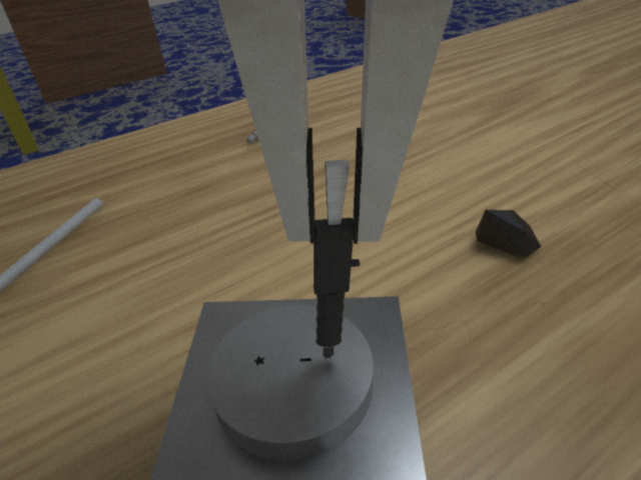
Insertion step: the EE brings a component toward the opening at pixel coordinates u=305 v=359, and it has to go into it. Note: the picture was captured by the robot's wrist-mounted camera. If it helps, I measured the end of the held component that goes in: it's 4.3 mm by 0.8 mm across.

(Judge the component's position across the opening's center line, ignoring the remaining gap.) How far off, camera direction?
1.7 mm too close to the camera.
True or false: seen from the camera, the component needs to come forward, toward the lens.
False
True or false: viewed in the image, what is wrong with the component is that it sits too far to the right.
True
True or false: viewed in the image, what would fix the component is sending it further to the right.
False
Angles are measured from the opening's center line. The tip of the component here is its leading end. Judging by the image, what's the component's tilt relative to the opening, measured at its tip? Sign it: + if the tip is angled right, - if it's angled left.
-4°
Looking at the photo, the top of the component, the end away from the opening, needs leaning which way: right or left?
left
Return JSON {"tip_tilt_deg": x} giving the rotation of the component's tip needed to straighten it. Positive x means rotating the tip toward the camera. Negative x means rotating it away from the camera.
{"tip_tilt_deg": 3}
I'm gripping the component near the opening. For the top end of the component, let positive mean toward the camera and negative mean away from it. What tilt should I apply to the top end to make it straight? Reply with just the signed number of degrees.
-3
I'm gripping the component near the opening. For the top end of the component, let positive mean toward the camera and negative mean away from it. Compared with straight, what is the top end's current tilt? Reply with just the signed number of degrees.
3
